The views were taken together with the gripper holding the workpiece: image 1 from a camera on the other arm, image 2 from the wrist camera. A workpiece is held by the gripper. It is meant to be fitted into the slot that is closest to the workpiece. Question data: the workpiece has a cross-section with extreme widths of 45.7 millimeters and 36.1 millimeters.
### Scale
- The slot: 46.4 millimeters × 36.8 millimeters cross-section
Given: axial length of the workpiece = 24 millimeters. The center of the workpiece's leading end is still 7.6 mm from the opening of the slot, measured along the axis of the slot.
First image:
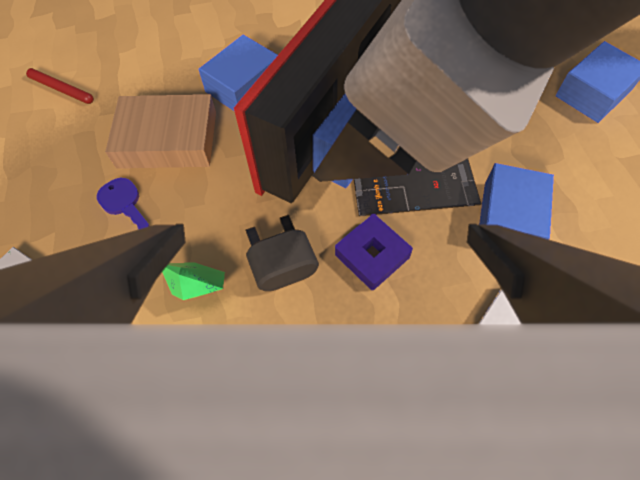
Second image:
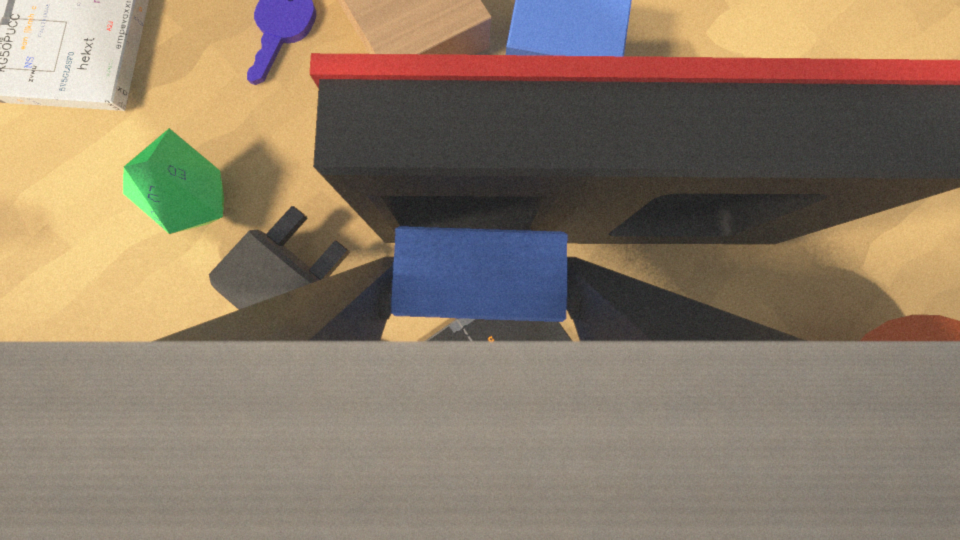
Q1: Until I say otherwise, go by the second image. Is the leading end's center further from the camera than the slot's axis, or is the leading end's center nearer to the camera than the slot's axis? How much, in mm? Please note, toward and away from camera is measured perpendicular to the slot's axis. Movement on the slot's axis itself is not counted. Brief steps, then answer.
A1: The second image: leading end at x=481, y=241, slot at x=464, y=217
The first image: leading end at x=332, y=127, slot at x=317, y=130
Let g be the gap along the axis, d the offset away from the second image's camera, and s the offset to the right in the second image
s ≈ 5.4 mm
In the second image it looks 7.0 mm out along the axis: 0.96 g + 0.28 d - 0.01 s = 7.0
In the first image it looks -4.9 mm across the axis (down is positive): 0.59 d - 0.81 s = -4.9
Solving: g = 7.6 mm, d = -0.9 mm
So: 0.9 mm nearer

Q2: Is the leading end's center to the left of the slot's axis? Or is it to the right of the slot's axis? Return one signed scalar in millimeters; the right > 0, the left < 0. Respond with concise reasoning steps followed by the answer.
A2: Leading end at x=481, y=241, slot at x=464, y=217
Gap along the axis ≈ 7.6 mm
Pushed straight in, it lands at x=481, y=217
Its miss has a component of 17.2 px to the right
Scale that way ≈ 3.19 px/mm
Offset = 17.2 / 3.19 = 5.4 mm
So: +5.4

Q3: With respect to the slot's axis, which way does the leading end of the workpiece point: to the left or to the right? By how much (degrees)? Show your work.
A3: Leading end at x=481, y=241
20 mm back along its center line: x=479, y=305
If it were straight, that would be at x=481, y=305
The difference has a component of 2.1 px to the left
At about 3.3 px/mm, that's 2.1 / 3.3 = 0.6 mm
Its tail end leans asin(0.6 / 20) = 2° that way, so its leading end points to the right
So: 2 degrees right

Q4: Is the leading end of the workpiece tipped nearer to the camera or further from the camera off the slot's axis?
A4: nearer

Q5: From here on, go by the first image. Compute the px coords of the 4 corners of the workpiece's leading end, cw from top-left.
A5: x=352, y=83, x=349, y=121, x=313, y=169, x=313, y=134

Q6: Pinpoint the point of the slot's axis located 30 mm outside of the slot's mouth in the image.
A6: x=361, y=149

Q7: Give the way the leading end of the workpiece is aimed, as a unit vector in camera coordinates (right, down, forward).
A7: [-0.86, -0.47, 0.21]

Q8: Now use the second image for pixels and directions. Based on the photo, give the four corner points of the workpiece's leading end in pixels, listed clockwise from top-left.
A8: x=399, y=226, x=563, y=231, x=544, y=252, x=418, y=248

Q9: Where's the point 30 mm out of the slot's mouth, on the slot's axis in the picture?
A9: x=463, y=313

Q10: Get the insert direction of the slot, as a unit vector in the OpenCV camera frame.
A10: [0.00, -0.99, 0.16]

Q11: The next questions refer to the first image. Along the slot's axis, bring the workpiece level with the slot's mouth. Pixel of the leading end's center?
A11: x=321, y=123

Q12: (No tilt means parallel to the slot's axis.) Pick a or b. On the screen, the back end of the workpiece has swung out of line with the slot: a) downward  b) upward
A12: a

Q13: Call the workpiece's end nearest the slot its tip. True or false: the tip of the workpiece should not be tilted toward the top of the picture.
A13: True
